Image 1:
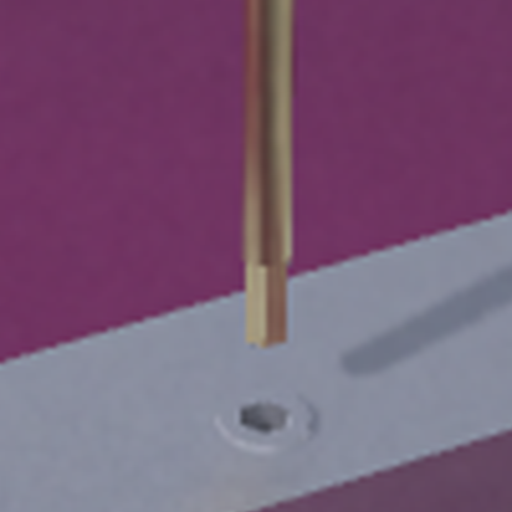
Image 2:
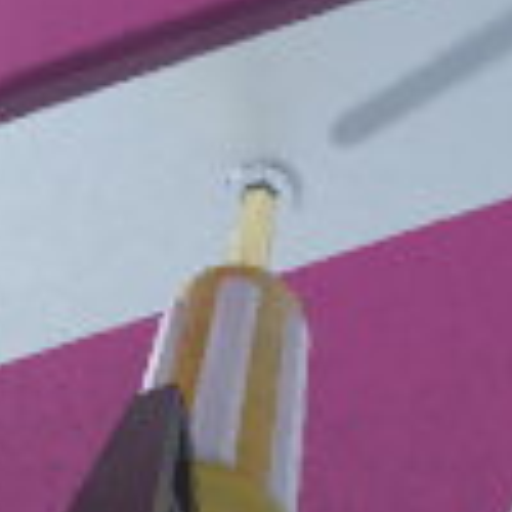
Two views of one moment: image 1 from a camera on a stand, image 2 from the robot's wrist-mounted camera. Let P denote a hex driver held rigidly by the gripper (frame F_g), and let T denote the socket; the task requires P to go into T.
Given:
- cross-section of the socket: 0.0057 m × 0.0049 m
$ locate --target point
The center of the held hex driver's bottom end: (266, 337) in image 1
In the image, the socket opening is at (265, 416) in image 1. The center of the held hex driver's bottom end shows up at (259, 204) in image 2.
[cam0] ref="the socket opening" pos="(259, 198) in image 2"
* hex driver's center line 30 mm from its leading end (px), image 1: (268, 79)
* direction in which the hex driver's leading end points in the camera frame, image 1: [0.10, 0.78, 0.62]
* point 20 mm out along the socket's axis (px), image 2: (259, 253)
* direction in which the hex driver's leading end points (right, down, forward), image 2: [0.08, -0.19, 0.98]
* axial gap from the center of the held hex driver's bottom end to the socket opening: 9 mm
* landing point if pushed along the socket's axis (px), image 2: (259, 181)
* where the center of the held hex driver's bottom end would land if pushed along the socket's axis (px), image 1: (260, 403)

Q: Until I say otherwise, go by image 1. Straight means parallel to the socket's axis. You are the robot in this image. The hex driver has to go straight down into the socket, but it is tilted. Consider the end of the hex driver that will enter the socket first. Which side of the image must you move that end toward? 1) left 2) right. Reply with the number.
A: 1

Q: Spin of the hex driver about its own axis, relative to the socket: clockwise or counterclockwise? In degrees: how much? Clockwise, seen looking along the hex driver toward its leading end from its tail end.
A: Unclear from this view: somewhere between 12° clockwise and 25° counterclockwise. A closer look or another angle would help.

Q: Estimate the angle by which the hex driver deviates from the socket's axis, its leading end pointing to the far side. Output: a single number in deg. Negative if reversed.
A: -4

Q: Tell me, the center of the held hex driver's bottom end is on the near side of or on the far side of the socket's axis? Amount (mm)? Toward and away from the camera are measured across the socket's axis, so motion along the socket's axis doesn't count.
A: far side, 2 mm
